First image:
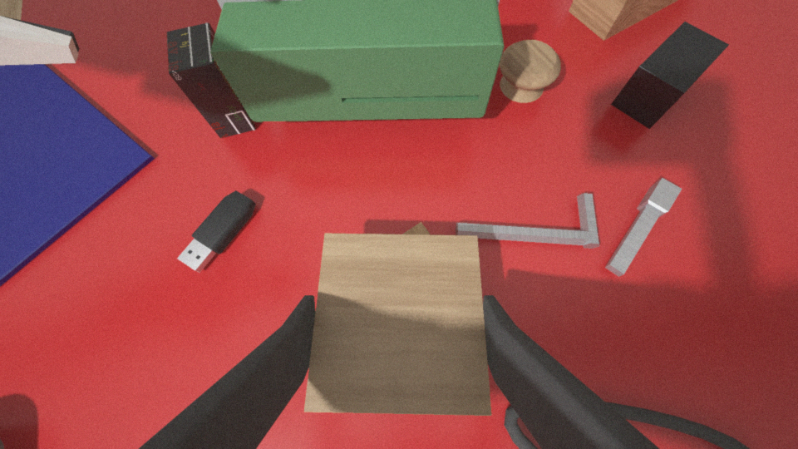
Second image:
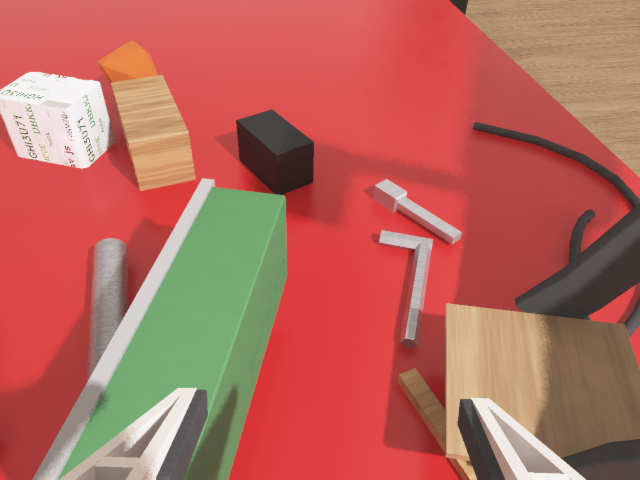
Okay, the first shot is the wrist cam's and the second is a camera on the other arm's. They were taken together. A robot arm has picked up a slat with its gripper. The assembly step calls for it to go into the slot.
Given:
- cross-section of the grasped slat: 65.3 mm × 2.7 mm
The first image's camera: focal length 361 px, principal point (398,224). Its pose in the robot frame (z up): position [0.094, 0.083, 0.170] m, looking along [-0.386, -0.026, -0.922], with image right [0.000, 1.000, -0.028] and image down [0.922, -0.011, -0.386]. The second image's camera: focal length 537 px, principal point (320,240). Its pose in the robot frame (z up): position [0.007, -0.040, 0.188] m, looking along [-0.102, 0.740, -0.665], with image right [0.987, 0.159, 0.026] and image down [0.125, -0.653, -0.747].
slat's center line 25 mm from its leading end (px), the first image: (399,292)
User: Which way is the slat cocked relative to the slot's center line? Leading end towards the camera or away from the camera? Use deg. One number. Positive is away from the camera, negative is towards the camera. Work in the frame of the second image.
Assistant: 3
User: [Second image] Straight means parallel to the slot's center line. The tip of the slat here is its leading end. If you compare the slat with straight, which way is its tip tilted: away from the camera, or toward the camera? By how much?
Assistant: Away from the camera, 3 degrees
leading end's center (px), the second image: (445,370)
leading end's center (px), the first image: (400,235)
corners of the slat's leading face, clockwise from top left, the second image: (445,303), (446,452), (444,456), (444,308)
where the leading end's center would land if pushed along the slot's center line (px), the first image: (400,110)
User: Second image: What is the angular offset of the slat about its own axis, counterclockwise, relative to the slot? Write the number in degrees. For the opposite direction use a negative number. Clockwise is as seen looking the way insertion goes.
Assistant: -2
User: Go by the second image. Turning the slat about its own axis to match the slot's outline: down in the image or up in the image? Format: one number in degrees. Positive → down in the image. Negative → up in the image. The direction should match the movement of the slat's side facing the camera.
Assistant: 2
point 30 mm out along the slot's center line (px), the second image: (346,331)
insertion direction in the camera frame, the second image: [-0.99, -0.12, 0.10]
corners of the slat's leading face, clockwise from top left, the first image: (325,232), (476,235), (475,237), (326,235)
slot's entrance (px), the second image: (266,320)
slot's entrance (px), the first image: (409,99)
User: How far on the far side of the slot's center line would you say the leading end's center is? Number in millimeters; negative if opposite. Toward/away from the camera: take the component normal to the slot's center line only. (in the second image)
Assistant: 4
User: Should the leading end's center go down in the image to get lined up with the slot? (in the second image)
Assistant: no
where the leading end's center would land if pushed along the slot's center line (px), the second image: (263,343)
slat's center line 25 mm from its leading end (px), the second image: (517,380)
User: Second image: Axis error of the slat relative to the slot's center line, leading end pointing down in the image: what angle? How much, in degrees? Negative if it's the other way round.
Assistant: 1
